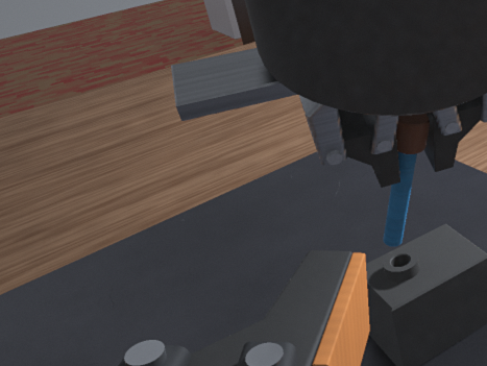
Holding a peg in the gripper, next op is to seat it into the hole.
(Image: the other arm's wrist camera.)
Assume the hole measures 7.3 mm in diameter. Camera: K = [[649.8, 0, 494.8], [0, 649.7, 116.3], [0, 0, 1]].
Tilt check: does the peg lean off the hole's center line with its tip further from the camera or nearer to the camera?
Further
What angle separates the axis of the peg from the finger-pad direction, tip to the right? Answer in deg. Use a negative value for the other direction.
-12
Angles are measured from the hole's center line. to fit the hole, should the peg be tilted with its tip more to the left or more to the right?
right
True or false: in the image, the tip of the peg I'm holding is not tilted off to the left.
False
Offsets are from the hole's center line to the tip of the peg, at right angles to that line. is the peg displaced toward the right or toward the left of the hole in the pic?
toward the left
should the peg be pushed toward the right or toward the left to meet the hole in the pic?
toward the right
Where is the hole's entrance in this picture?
(400, 260)
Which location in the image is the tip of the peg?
(392, 239)
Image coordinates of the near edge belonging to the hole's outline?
(401, 266)
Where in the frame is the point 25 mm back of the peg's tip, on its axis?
(400, 189)
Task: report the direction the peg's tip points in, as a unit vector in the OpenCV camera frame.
[-0.20, 0.81, 0.55]
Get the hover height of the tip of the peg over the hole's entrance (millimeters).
10
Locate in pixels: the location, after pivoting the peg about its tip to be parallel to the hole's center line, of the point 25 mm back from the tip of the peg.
(381, 181)
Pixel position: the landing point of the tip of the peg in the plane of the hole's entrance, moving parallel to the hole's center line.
(396, 262)
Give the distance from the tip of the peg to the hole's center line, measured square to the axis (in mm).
1
